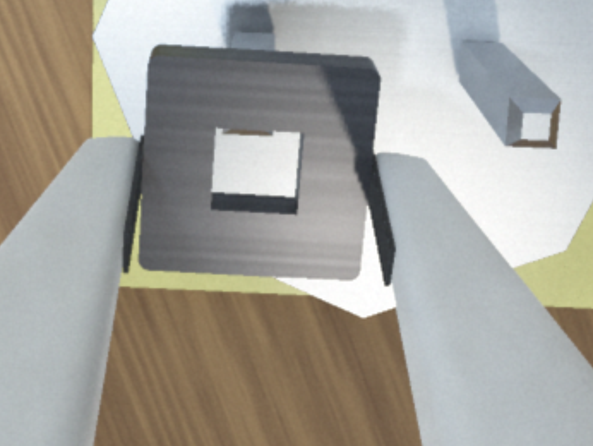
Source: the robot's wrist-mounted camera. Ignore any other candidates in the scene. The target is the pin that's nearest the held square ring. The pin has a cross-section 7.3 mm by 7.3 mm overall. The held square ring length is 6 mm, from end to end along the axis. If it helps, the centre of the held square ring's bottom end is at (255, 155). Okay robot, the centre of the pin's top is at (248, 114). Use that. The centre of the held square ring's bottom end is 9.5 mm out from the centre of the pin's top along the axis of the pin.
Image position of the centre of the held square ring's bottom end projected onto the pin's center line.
(246, 133)

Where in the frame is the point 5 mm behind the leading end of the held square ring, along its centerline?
(256, 169)

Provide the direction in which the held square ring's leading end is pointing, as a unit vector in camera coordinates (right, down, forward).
[-0.02, -0.25, 0.97]

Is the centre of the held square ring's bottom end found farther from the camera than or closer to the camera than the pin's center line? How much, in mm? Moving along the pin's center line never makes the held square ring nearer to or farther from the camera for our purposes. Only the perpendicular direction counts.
2.8 mm farther

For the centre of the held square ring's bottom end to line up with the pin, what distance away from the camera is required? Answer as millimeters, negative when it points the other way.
-2.8

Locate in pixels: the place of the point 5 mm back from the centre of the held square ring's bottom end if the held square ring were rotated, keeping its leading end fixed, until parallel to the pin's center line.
(255, 167)

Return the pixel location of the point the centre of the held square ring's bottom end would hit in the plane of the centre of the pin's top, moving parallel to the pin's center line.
(257, 134)

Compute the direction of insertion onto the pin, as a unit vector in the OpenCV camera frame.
[0.02, -0.19, 0.98]

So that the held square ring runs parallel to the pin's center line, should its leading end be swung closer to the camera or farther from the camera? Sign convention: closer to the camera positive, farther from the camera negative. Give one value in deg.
-4

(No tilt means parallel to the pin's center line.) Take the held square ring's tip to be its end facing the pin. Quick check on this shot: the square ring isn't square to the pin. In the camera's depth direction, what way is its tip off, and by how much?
Toward the camera, 4°

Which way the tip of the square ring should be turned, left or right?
It should be turned to the right.

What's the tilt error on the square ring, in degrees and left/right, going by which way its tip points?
3° left

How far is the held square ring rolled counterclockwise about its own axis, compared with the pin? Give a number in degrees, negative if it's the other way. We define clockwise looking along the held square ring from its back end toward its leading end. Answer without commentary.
-2

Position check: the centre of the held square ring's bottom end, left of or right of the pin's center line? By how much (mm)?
1.4 mm right

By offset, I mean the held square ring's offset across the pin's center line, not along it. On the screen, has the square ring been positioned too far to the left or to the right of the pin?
It has been positioned too far to the right.
